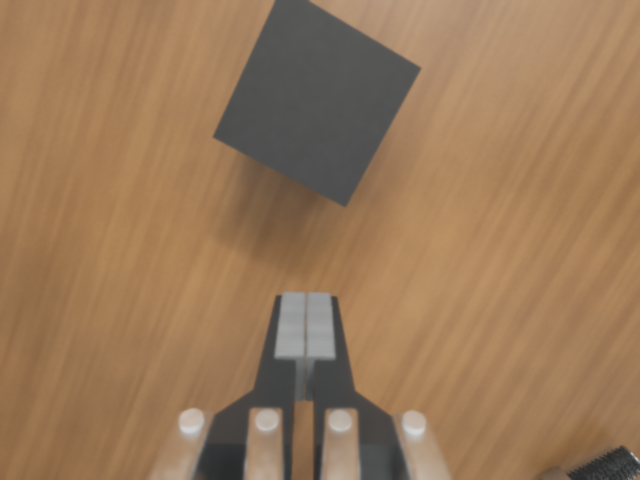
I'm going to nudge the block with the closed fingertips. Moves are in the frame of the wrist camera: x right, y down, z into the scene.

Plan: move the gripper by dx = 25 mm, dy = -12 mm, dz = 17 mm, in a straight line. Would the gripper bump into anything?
No

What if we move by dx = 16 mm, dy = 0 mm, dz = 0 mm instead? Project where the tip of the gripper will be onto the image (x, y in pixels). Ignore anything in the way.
(356, 313)

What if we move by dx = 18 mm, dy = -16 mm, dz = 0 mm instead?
(362, 264)

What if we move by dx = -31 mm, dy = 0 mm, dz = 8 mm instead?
(217, 309)

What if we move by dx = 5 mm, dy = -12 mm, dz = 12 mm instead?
(320, 272)

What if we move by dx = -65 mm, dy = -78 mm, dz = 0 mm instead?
(106, 71)

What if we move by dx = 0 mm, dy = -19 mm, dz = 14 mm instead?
(307, 253)

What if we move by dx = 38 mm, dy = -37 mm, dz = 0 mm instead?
(425, 198)
